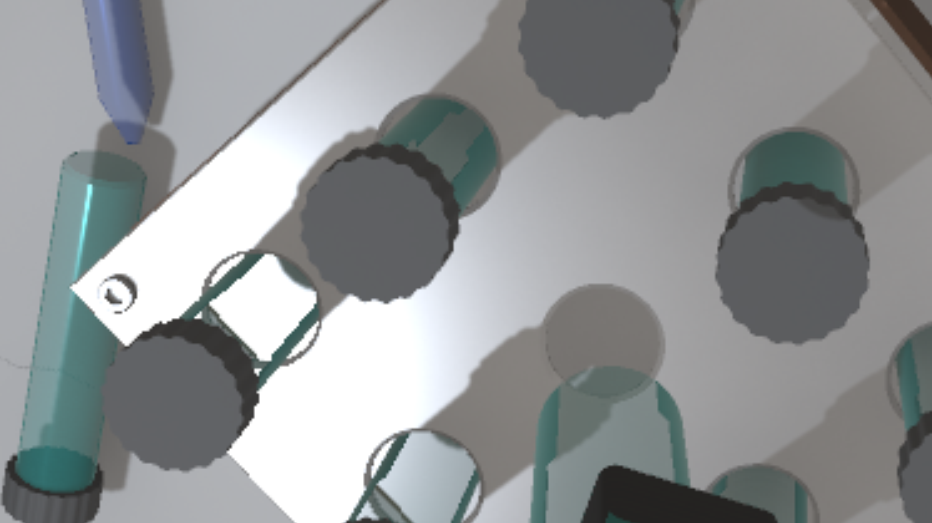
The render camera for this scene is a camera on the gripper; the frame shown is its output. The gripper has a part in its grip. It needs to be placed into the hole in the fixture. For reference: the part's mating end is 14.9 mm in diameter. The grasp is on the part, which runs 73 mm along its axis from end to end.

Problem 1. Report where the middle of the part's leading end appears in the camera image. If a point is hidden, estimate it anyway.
(610, 431)
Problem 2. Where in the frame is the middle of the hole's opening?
(601, 344)
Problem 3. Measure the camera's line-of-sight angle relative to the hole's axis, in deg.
19
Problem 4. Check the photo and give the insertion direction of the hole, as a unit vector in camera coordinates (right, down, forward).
[0.09, -0.34, 0.94]
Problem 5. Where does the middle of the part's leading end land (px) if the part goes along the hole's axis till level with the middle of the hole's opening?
(666, 228)
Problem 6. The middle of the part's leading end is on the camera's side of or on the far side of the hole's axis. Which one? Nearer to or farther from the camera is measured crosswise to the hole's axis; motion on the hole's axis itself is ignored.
Camera's side
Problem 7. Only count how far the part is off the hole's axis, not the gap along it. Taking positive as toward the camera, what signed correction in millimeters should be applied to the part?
-19.8 mm
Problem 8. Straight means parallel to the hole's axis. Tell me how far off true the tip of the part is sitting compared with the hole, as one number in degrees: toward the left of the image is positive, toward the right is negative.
6°
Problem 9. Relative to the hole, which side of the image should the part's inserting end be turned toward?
Right
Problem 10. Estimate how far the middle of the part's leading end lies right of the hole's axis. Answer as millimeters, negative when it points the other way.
4.0
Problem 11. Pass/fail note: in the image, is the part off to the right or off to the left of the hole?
Off to the right
